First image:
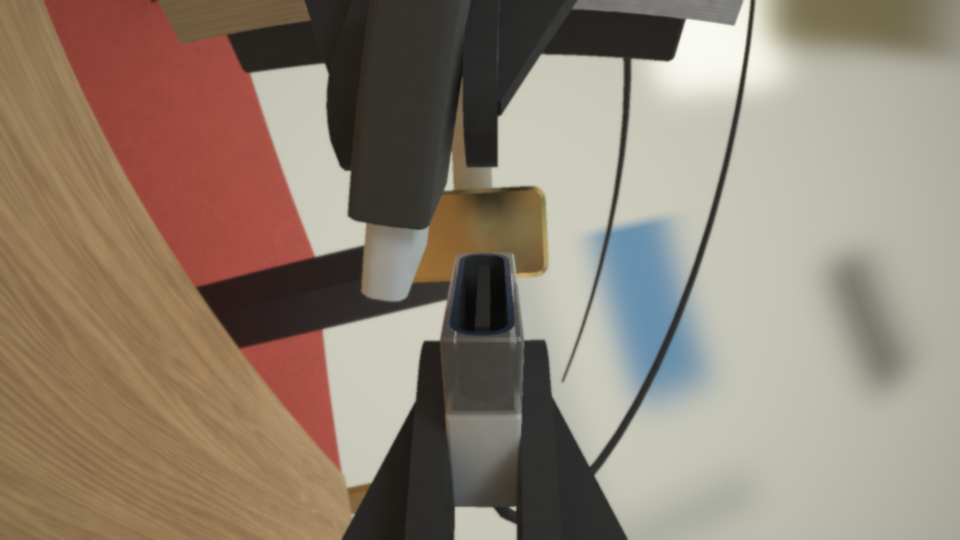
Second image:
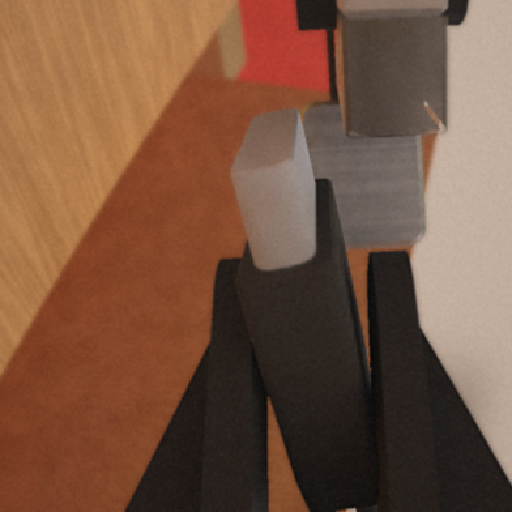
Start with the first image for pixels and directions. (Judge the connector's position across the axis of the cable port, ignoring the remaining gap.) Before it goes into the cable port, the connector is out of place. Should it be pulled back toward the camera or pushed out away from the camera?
Pulled back

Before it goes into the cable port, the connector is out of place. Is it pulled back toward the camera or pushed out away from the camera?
Pushed out

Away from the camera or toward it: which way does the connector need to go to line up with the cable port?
toward

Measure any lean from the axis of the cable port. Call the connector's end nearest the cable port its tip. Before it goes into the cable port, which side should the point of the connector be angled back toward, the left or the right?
It should be angled back toward the right.

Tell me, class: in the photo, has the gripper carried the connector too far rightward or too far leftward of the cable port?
It has carried it too far leftward.
